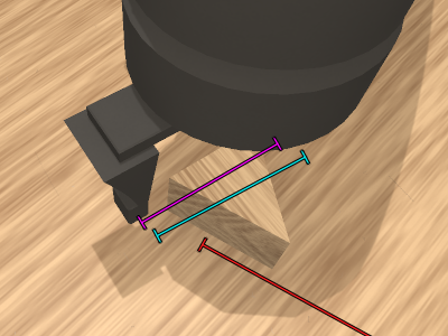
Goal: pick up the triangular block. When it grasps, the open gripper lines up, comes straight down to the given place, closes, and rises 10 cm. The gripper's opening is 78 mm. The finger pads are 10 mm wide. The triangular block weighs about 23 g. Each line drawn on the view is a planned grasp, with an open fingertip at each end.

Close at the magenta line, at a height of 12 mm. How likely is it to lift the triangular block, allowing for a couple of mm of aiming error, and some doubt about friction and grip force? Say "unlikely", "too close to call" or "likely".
likely
